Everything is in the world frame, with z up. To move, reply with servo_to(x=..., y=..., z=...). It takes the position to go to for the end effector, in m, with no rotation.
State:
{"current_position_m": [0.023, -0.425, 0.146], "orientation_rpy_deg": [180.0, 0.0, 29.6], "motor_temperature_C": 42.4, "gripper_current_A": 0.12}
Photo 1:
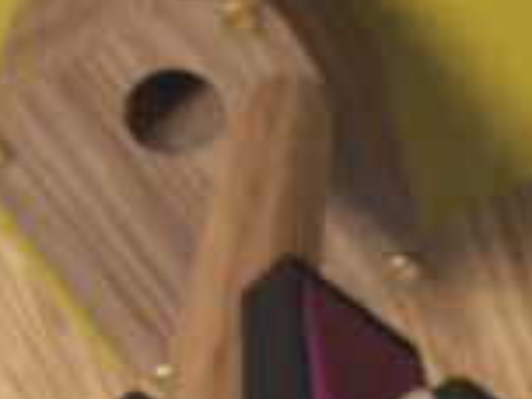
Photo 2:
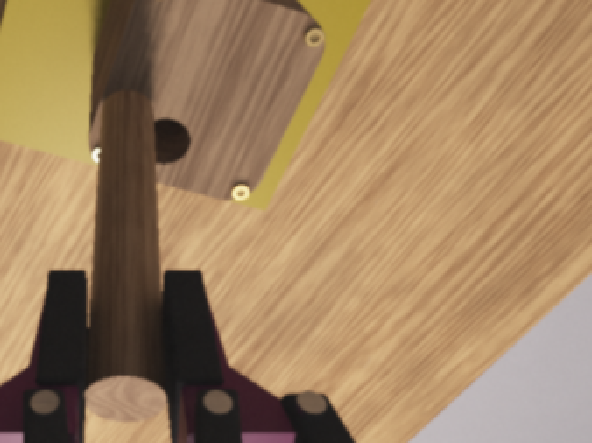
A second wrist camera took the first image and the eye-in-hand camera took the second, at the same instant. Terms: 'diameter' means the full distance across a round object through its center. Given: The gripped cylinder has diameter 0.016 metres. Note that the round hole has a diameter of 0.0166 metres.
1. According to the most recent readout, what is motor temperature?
42.4 C

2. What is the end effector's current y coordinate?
-0.425

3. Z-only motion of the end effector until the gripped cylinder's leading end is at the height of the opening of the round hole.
servo_to(x=0.023, y=-0.425, z=0.143)
